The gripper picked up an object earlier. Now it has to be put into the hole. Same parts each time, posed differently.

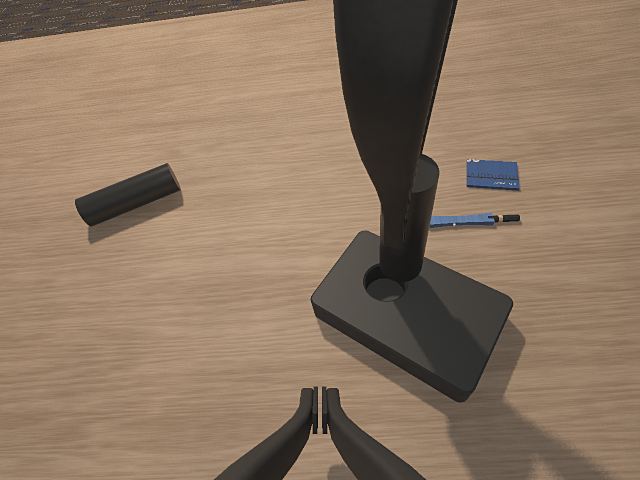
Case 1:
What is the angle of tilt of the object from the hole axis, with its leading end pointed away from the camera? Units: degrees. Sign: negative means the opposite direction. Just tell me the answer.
0
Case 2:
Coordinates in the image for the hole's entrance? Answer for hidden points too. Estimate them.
[385, 281]
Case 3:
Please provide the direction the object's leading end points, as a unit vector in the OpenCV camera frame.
[0.12, 0.58, 0.81]

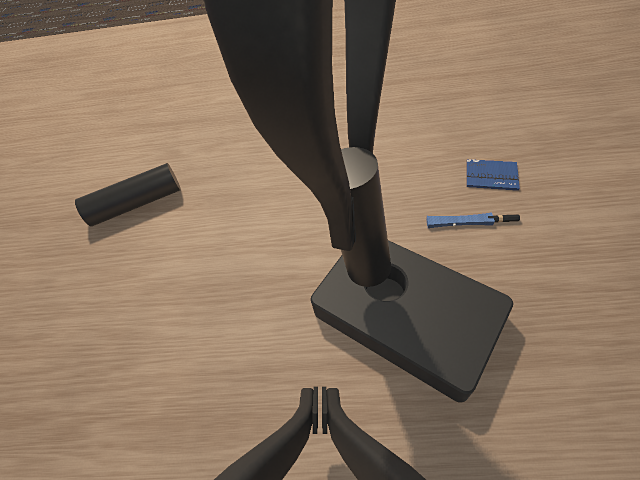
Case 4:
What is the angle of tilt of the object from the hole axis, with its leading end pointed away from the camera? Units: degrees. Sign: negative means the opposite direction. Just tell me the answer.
-1
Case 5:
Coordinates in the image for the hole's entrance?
[385, 281]
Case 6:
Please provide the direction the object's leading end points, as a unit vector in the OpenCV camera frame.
[0.21, 0.59, 0.78]
